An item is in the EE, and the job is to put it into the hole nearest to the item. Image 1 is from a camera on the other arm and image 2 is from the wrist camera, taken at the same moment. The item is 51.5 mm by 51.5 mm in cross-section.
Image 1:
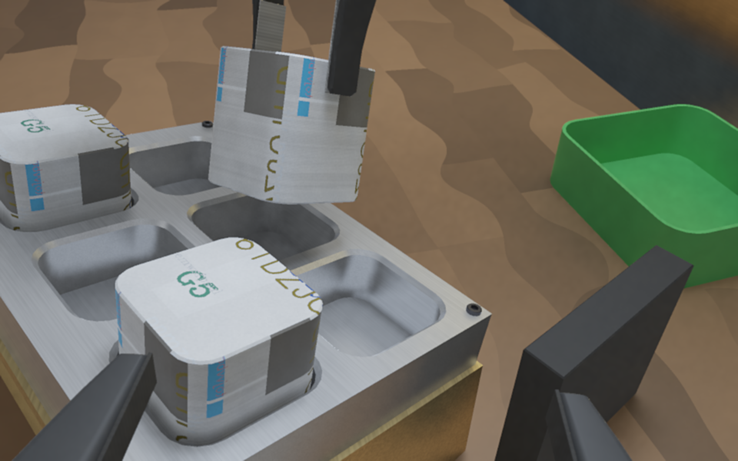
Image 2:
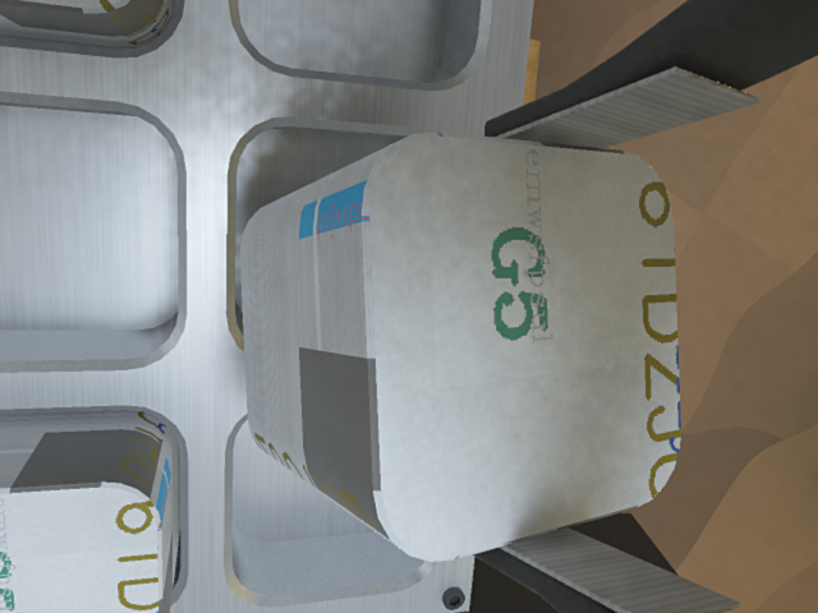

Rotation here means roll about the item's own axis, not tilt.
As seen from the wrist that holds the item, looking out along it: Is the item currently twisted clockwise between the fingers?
no
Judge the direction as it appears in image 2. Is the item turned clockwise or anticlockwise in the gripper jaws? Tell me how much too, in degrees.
anticlockwise, 7°
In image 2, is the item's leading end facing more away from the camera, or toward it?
away
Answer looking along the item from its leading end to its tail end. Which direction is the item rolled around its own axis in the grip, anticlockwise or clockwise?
clockwise
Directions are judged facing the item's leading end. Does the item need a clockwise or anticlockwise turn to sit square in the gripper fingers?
anticlockwise
